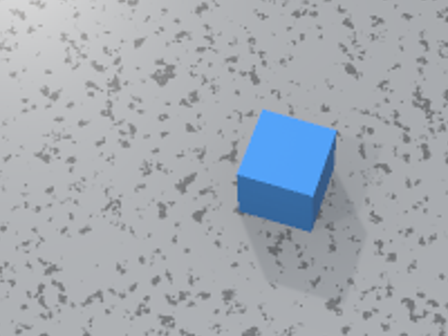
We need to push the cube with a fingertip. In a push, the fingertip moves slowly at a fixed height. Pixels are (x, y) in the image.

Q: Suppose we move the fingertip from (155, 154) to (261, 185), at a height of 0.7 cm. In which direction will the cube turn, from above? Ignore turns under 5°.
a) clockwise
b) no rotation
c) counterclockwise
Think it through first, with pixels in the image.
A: In the image, it goes mostly right.
The center of mass is at (287, 171). Projected to the push's height, it's at (286, 177).
The push's line passes below the center of mass.
Pushing right, below the center of mass, turns it counterclockwise.
Answer: c
